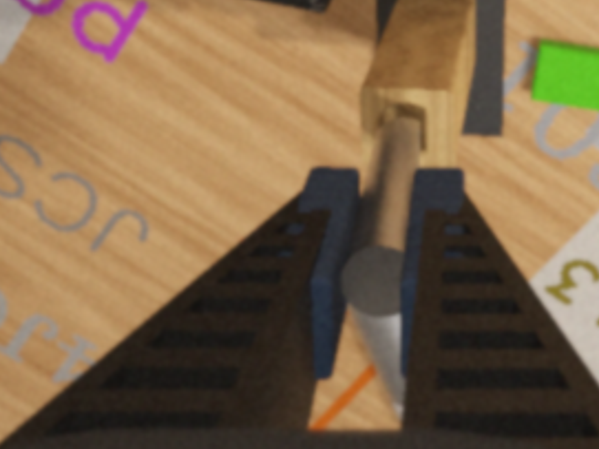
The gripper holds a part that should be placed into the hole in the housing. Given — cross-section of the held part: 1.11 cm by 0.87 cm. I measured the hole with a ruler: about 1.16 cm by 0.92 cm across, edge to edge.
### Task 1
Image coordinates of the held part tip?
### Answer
x=403, y=145
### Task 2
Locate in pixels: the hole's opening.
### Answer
x=407, y=130
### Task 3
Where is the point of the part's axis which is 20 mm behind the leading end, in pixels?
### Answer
x=395, y=194
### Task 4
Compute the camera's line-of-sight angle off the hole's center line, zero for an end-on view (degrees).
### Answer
33.2
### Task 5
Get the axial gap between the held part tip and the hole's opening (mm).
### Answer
7.1
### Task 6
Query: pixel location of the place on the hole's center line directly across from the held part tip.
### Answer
x=400, y=150
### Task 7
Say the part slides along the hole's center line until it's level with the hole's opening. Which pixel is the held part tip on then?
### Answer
x=409, y=125
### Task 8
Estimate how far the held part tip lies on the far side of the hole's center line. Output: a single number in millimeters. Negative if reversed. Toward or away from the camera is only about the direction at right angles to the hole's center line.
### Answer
-1.3
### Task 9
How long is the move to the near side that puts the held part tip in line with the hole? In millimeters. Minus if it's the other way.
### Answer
-1.3
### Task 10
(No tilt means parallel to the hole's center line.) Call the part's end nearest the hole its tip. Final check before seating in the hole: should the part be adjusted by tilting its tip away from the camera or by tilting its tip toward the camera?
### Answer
It should be adjusted by tilting its tip 10.4° toward the camera.
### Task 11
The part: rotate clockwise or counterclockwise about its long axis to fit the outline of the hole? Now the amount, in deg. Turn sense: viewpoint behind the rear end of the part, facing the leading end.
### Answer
0.0°
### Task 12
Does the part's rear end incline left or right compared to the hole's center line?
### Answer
Right
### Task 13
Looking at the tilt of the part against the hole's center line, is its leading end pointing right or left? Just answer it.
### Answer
Left
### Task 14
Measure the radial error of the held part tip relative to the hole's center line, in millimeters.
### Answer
1.3
